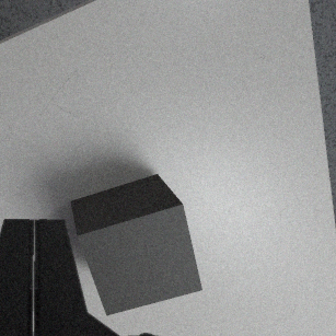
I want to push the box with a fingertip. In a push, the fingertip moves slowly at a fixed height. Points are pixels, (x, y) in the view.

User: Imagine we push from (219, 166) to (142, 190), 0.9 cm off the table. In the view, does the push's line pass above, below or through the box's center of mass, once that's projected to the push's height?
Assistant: Above it

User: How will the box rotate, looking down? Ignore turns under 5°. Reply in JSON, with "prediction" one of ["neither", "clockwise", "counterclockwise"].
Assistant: {"prediction": "counterclockwise"}
